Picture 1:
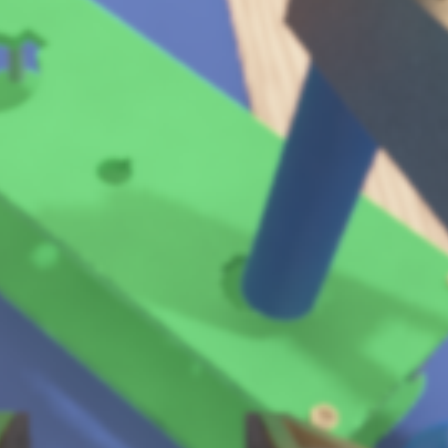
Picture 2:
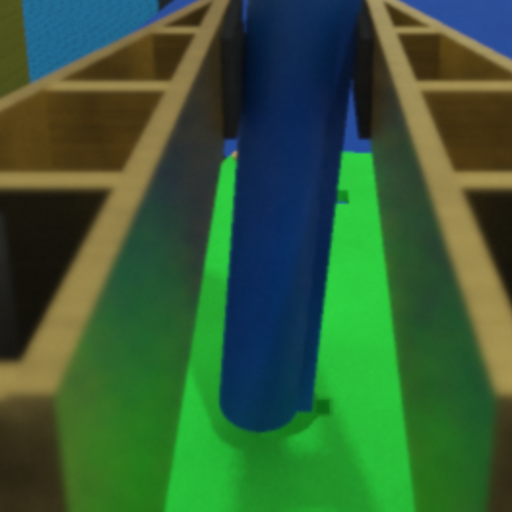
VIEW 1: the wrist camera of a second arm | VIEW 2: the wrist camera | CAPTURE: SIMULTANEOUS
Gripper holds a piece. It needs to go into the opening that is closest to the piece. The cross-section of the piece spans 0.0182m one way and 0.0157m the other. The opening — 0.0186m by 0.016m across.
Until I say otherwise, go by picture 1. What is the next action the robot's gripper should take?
Swing the piece's upper end 2 degrees to the left and 4 degrees toward the viewer, pivoting on its tip. Move the piece 4 mm to the left and 7 mm away from the viewer. Then slide it straight in.
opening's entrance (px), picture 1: (258, 282)
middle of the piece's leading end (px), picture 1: (278, 289)
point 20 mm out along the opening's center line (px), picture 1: (276, 217)
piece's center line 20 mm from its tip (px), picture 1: (304, 218)
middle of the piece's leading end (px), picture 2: (258, 400)
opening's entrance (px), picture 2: (279, 405)
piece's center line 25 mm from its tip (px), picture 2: (268, 294)
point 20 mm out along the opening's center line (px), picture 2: (280, 325)
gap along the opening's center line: 8 mm
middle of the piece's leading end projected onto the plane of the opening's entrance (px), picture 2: (258, 430)
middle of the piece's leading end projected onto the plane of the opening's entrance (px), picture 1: (271, 312)
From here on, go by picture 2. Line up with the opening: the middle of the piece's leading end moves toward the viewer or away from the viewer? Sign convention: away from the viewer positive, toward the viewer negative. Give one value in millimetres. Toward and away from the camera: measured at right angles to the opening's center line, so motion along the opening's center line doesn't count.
7
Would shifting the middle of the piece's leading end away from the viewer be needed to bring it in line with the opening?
yes
